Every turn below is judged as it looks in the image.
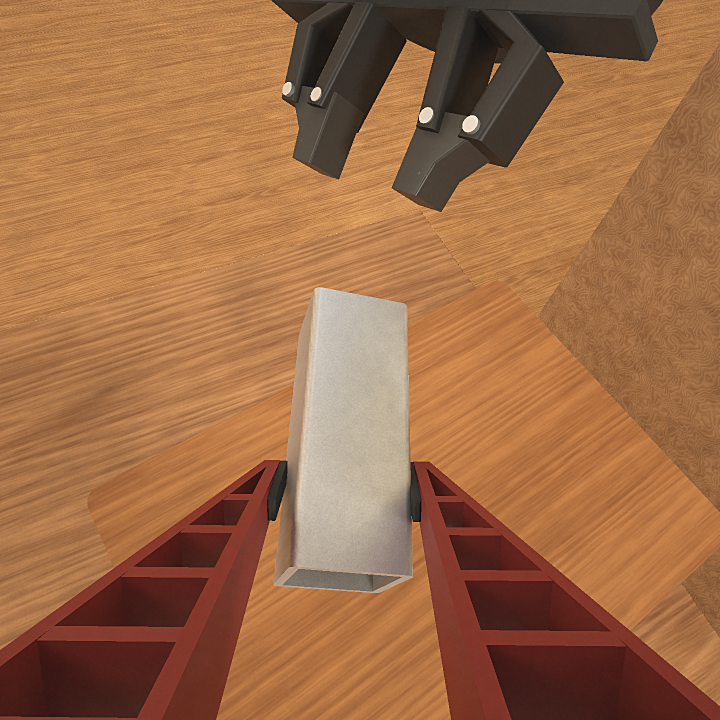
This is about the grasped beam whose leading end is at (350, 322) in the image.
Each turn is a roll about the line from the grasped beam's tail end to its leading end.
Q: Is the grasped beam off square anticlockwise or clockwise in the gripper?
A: Clockwise
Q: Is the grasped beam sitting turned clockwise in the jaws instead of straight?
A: Yes
